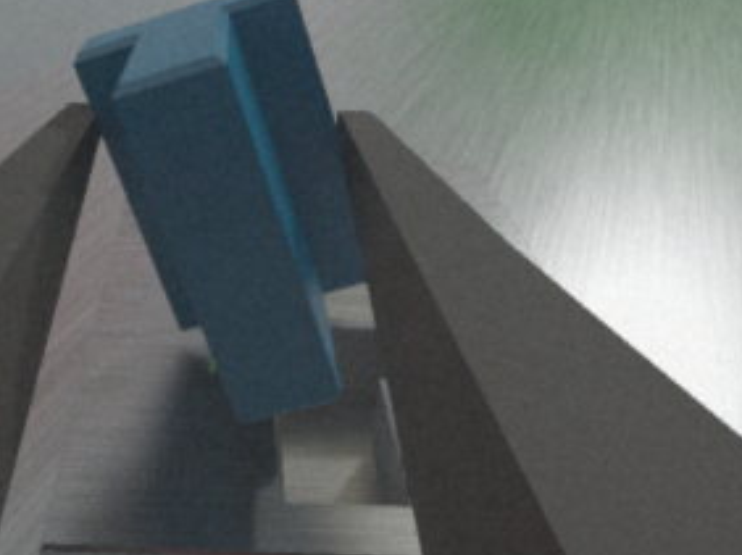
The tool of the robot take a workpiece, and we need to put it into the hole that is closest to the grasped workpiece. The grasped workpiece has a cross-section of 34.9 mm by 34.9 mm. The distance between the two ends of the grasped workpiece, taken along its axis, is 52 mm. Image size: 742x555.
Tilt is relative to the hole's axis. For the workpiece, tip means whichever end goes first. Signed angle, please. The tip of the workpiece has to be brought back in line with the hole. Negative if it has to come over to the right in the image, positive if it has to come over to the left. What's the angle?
20°
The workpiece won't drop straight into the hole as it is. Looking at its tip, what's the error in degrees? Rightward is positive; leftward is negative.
+20°
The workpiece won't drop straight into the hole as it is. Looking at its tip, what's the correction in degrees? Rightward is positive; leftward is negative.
-20°
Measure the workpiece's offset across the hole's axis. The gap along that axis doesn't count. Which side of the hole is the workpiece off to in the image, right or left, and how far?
Left, 8.1 mm
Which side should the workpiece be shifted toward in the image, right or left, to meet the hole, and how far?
Right, 8.1 mm
